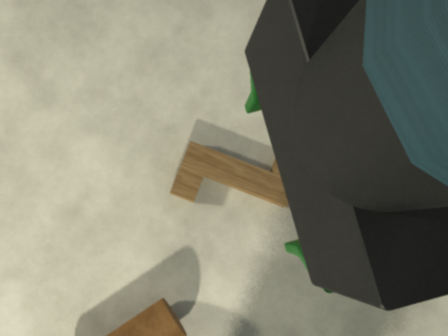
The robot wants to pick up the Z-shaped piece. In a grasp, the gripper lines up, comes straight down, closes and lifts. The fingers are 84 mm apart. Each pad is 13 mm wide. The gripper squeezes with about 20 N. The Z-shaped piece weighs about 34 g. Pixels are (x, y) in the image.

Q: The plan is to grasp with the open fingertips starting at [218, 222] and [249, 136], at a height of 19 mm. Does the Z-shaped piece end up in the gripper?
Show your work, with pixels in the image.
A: Way in: clear.
Between the pads: nothing. They close 4 mm short of it.
Answer: No
